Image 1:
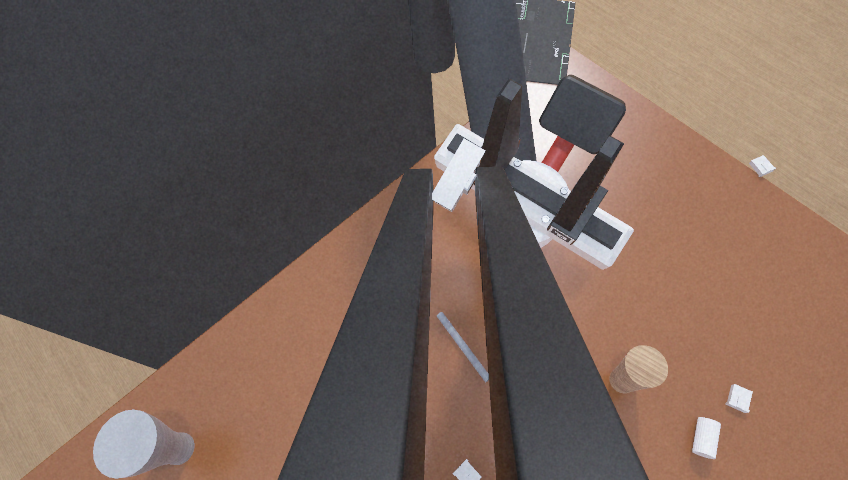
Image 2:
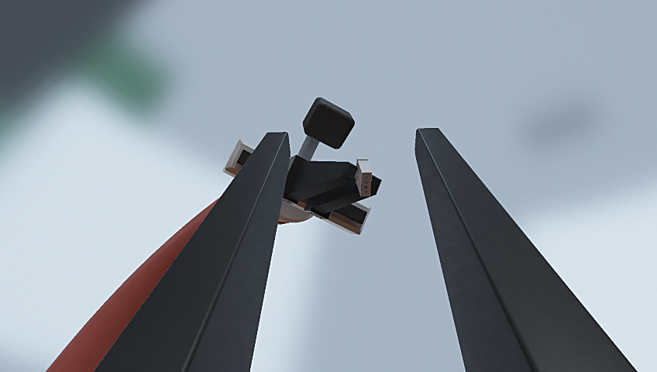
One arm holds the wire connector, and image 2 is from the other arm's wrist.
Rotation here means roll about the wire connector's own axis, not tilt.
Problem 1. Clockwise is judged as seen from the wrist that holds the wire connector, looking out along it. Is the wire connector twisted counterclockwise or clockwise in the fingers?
Clockwise

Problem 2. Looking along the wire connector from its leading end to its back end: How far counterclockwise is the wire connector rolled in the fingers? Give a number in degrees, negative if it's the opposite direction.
31
